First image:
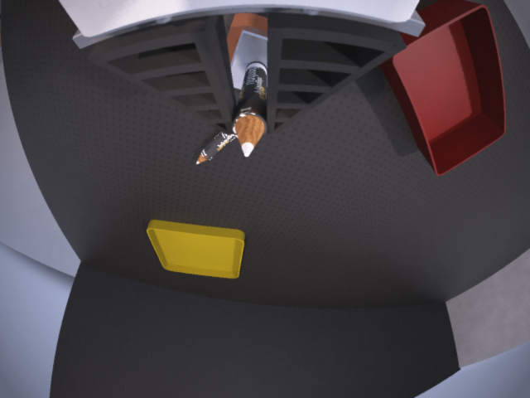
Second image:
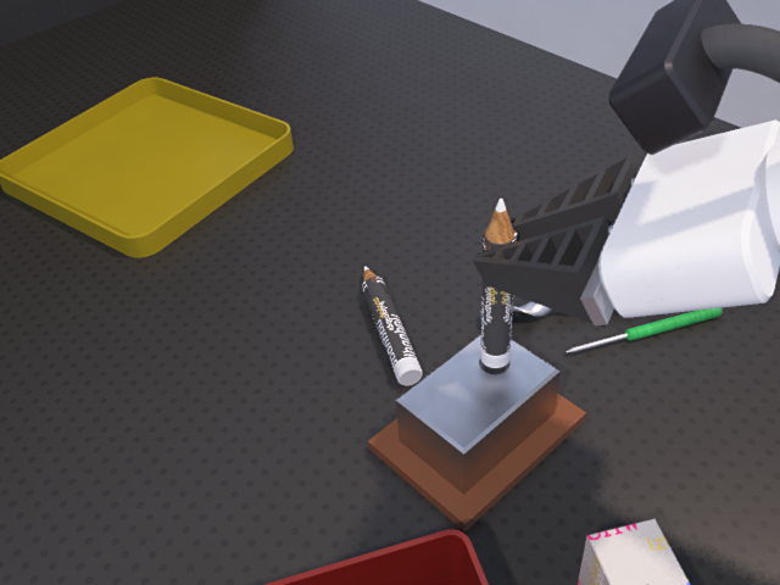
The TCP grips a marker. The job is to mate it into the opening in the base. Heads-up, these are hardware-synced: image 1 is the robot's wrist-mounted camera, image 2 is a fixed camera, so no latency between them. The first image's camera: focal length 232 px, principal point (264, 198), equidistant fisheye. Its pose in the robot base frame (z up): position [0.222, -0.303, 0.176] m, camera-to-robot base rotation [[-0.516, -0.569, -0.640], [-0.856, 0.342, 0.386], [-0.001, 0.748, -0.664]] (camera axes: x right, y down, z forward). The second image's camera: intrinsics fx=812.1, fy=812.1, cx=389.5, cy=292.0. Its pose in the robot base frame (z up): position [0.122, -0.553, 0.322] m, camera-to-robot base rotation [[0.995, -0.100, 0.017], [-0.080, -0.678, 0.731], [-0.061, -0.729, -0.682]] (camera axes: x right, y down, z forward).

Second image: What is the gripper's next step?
It's lined up and straight, so push it straight in.
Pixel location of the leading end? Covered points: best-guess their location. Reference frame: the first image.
(256, 72)
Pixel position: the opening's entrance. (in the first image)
(256, 71)
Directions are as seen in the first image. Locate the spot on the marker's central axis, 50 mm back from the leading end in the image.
(252, 98)
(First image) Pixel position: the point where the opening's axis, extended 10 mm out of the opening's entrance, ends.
(255, 75)
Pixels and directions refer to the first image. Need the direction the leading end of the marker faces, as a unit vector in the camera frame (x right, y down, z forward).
[0.00, -0.75, 0.66]
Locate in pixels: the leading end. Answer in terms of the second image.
(495, 358)
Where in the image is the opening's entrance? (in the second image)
(494, 362)
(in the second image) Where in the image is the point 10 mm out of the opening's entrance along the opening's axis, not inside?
(495, 349)
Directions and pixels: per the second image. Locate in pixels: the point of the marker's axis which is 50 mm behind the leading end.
(497, 288)
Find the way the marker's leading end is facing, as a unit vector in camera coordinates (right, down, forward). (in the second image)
[0.06, 0.73, 0.68]
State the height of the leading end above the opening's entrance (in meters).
0.0036 m
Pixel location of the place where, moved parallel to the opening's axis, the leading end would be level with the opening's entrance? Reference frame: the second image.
(495, 362)
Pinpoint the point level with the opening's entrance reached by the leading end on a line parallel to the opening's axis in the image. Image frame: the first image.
(256, 70)
